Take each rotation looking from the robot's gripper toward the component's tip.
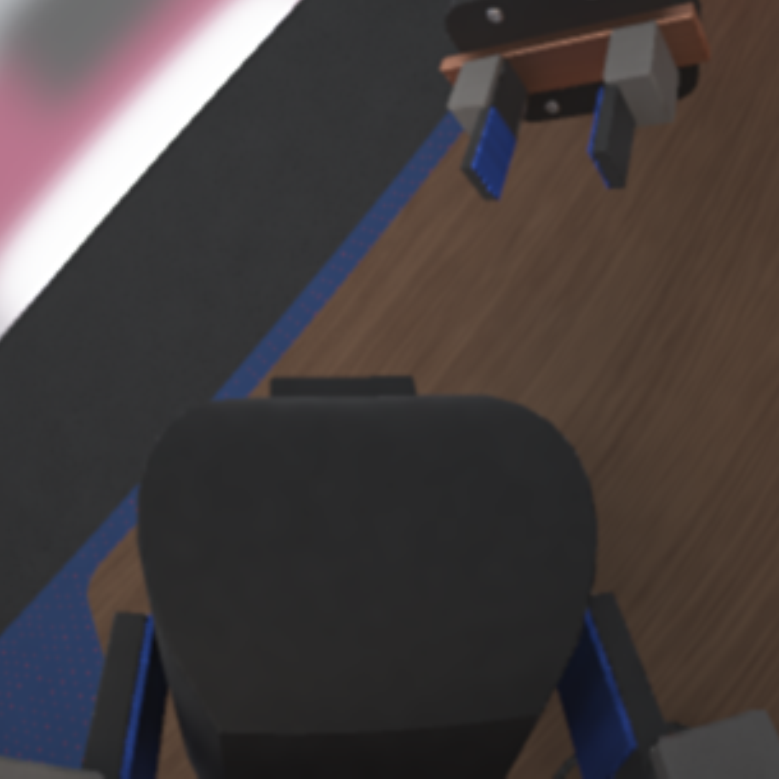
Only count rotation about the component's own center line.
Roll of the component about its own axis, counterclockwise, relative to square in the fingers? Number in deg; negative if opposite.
0
